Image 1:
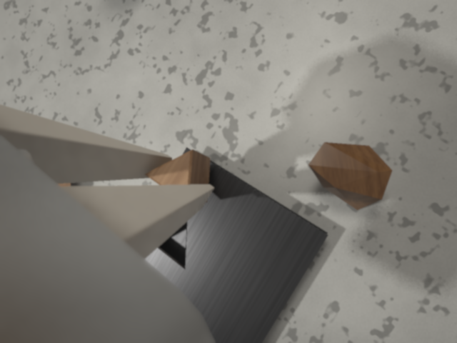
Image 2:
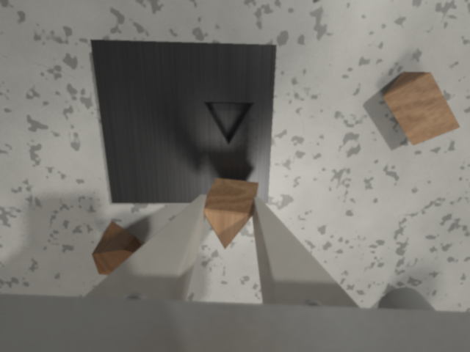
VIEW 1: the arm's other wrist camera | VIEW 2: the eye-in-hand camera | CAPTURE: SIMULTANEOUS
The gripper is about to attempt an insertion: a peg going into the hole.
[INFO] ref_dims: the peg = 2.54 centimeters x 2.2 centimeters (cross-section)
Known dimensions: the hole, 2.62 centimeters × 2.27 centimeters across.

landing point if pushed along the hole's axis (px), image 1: (202, 180)
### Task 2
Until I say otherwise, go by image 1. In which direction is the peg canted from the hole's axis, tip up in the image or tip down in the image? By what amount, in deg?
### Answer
3° up
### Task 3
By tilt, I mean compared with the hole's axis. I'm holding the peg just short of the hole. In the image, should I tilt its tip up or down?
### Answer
Down
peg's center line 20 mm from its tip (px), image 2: (231, 206)
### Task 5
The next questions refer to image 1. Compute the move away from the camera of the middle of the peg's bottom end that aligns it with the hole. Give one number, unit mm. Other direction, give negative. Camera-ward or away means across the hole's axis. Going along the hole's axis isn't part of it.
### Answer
21
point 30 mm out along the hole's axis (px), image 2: (228, 126)
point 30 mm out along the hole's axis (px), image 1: (145, 252)
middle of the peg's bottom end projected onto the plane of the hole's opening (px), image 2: (236, 185)
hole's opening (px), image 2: (228, 117)
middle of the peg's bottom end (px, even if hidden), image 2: (236, 190)
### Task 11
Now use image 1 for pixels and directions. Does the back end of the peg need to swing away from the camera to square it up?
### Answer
Yes
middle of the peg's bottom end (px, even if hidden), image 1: (196, 179)
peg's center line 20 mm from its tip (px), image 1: (186, 177)
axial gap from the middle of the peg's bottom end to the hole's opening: 8 mm
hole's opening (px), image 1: (173, 244)
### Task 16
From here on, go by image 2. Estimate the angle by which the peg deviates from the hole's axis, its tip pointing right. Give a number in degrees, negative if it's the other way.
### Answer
9
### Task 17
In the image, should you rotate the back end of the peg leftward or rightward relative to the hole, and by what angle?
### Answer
Rightward, 9°
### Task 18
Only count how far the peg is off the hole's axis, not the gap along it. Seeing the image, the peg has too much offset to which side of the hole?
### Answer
The right
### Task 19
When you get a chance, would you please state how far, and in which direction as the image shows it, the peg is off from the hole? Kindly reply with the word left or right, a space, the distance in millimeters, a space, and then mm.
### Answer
right 3 mm
